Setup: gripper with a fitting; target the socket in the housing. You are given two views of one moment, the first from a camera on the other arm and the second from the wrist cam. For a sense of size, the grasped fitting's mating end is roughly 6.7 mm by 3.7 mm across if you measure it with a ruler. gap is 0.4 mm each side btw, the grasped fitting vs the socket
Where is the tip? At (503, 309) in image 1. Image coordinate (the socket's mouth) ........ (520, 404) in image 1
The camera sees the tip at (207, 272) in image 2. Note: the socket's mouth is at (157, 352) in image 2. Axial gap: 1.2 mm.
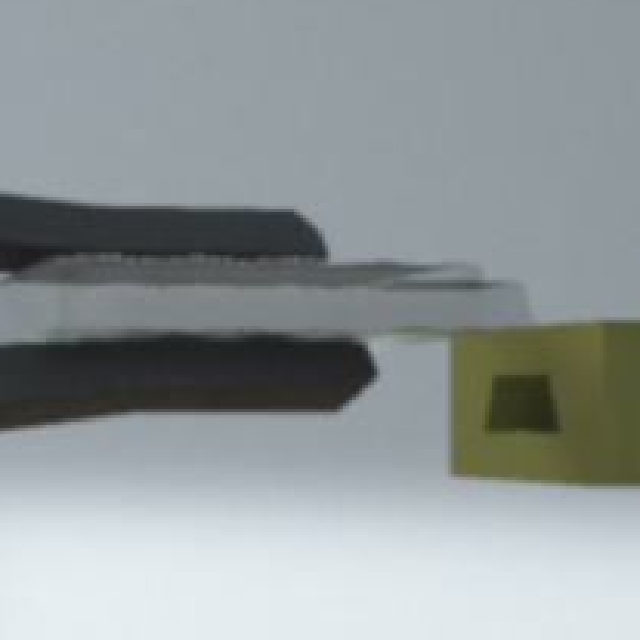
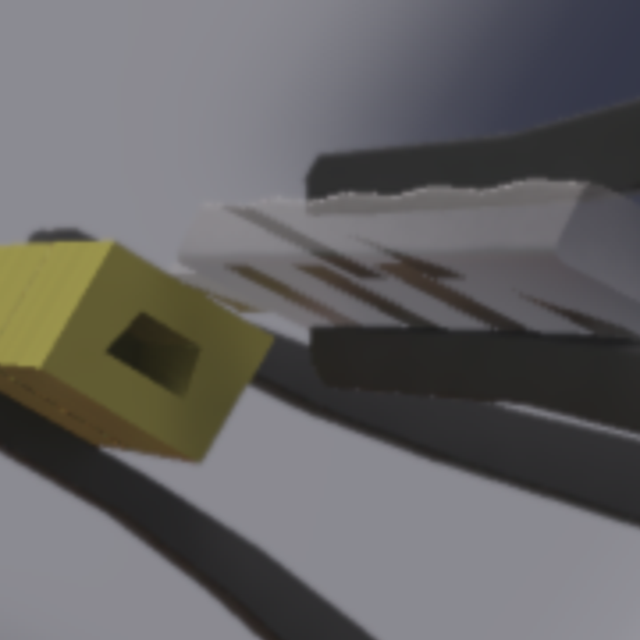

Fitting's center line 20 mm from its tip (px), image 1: (264, 307)
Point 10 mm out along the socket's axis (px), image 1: (402, 404)
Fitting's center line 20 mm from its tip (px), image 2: (400, 272)
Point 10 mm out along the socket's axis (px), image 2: (241, 358)
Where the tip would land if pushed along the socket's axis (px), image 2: (198, 272)
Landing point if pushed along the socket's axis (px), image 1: (516, 309)
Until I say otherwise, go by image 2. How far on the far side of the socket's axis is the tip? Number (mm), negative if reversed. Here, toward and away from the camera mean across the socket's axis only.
3.3
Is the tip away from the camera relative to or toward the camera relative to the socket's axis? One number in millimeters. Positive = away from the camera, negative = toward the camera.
3.3
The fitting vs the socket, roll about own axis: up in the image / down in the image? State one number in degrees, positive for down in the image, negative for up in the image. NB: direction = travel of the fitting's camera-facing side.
4
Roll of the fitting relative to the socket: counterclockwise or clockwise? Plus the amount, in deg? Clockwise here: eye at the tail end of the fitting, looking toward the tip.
4° counterclockwise
